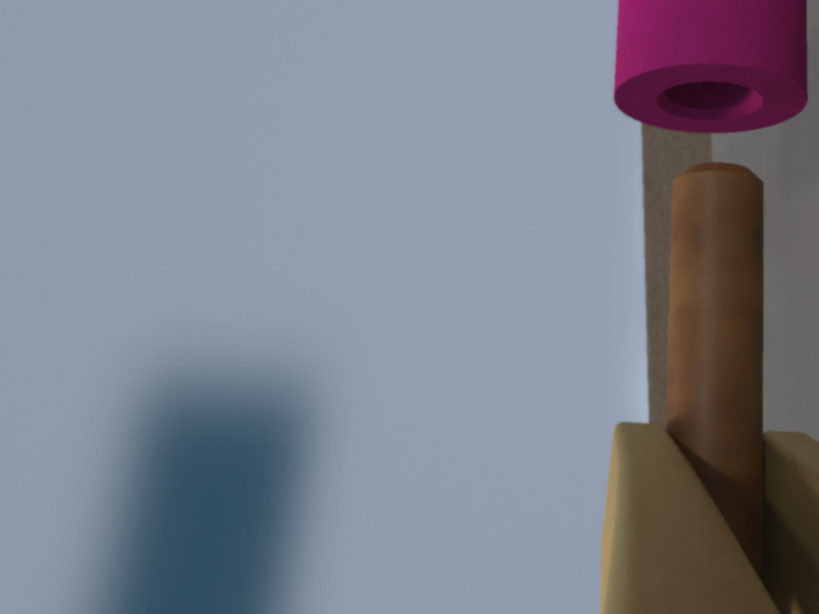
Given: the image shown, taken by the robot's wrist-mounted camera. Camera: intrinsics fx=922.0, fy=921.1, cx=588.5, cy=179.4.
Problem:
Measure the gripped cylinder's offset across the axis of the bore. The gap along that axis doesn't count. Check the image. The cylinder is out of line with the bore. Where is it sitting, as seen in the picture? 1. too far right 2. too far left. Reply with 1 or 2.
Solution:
1

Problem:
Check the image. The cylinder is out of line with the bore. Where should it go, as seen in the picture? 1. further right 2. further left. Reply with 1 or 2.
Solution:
2

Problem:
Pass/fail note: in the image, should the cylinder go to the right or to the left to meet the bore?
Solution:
To the left
